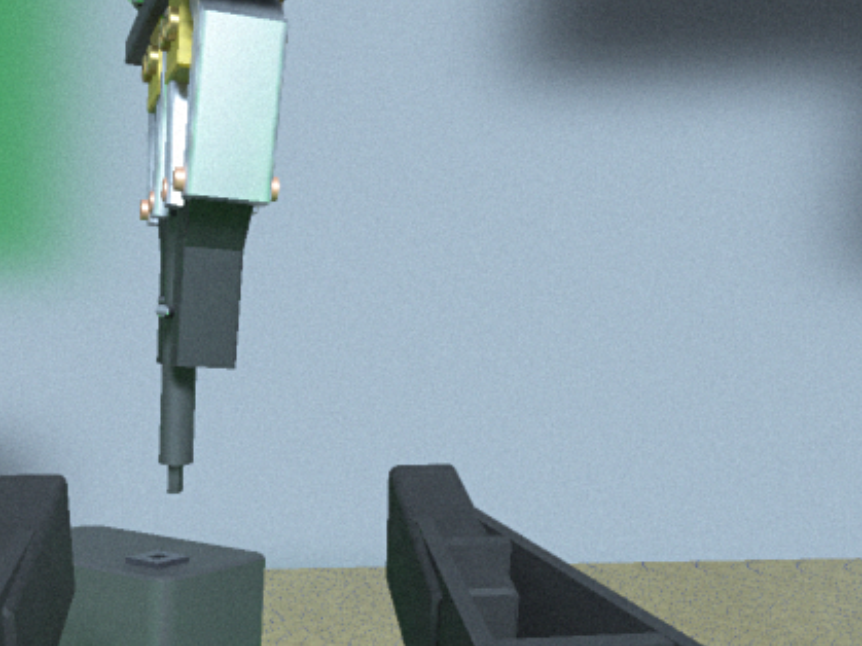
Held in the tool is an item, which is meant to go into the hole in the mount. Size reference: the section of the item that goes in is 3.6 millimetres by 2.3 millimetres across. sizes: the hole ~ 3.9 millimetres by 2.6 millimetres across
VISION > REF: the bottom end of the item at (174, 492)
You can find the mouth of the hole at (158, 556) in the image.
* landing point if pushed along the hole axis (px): (172, 559)
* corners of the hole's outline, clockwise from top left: (146, 556), (159, 554), (169, 555), (156, 558)
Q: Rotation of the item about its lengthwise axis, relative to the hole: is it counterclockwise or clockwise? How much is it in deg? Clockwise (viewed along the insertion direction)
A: Hard to tell from this view: somewhere between 12° counterclockwise and 66° counterclockwise. I'd look again from closer, or from another side.
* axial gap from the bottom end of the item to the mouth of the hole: 13.8 mm
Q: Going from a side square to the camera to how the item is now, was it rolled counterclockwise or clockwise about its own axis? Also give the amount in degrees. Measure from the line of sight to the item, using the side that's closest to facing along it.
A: Can't tell exactly from this view: probably between 46° clockwise and 7° counterclockwise. I'd look again from closer, or from another side.
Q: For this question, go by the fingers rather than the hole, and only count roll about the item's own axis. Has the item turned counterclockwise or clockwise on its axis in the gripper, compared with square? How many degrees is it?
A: Unclear from this view: somewhere between 30° clockwise and 24° counterclockwise. I'd look again from closer, or from another side.
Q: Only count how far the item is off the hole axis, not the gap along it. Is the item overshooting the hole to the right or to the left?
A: right
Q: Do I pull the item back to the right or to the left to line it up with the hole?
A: left
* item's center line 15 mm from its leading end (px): (177, 419)
